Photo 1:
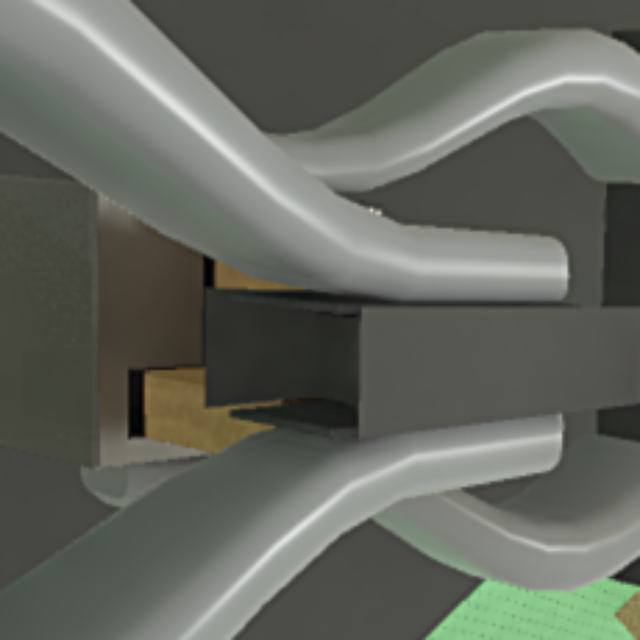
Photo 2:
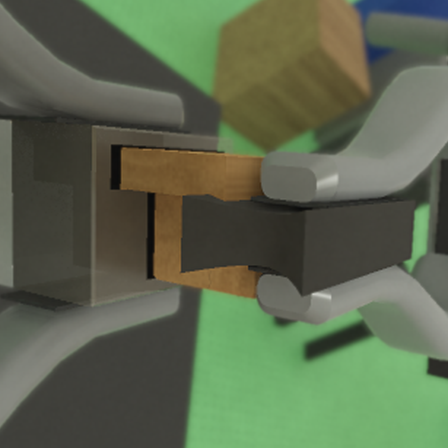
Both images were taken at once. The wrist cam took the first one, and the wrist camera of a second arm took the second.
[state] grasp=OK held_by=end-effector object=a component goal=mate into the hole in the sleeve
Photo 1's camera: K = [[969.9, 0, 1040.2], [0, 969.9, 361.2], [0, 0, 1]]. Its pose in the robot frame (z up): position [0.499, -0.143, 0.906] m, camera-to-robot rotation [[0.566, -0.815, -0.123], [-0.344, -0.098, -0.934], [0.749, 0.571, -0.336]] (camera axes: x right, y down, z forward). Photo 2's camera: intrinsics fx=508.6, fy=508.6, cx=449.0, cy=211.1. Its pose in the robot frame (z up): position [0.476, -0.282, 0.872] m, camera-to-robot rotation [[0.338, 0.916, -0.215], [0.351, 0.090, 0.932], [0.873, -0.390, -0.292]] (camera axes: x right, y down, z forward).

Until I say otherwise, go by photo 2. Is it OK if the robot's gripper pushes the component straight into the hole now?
Yes. It's lined up and straight, so guide it straight in.
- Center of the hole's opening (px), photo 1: (255,324)
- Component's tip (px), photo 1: (261,325)
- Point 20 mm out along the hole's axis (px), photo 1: (377,342)
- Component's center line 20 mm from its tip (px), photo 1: (384,343)
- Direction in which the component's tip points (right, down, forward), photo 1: [-0.93, -0.11, 0.35]
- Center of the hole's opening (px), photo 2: (173,212)
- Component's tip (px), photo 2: (177,212)
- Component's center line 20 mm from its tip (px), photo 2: (265,225)
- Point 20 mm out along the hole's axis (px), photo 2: (260,224)
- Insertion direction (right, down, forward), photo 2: [-0.93, -0.10, 0.36]
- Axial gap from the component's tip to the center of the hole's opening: 1.0 mm
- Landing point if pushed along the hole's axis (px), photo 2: (173,212)
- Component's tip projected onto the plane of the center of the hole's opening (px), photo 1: (255,324)
